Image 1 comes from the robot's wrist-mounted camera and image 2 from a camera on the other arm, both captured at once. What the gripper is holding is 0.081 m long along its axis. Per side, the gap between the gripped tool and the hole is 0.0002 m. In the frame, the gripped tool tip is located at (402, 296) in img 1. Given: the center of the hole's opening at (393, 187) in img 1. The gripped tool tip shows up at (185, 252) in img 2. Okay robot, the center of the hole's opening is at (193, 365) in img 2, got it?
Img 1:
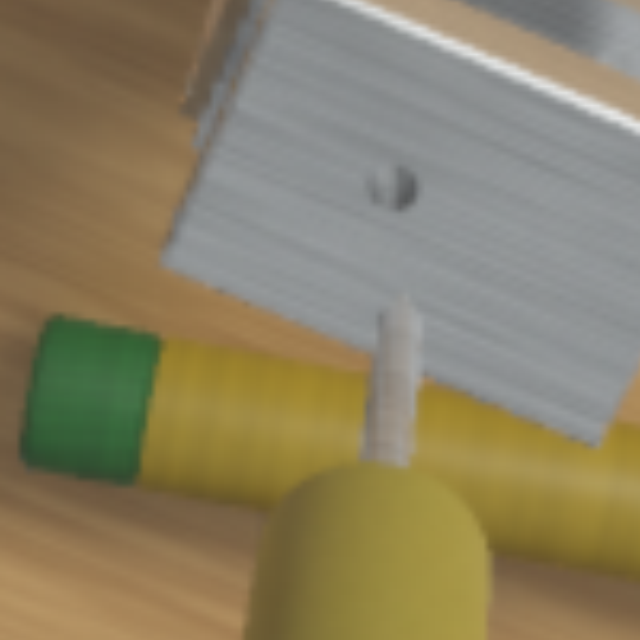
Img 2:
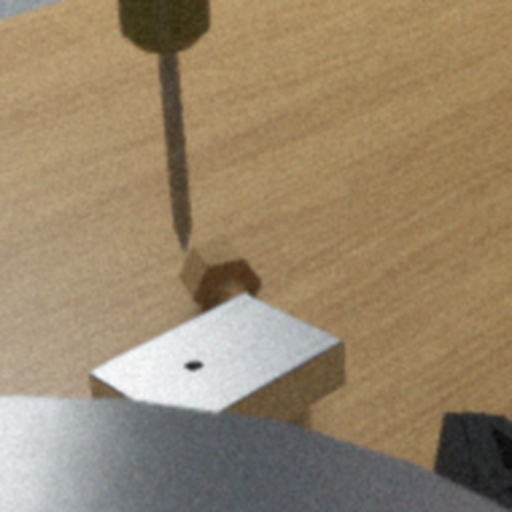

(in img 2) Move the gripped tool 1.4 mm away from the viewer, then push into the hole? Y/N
No. That move goes the wrong way. Shift the gripped tool 1.4 mm toward the viewer. Then push it straight in.
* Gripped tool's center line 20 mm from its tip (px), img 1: (384, 466)
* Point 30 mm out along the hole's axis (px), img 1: (363, 414)
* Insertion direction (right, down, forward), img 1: [0.04, -0.49, 0.87]
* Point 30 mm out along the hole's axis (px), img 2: (174, 160)
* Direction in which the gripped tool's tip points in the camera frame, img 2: [0.06, 0.86, 0.51]
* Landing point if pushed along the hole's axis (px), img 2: (195, 359)
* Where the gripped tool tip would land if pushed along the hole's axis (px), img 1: (416, 180)
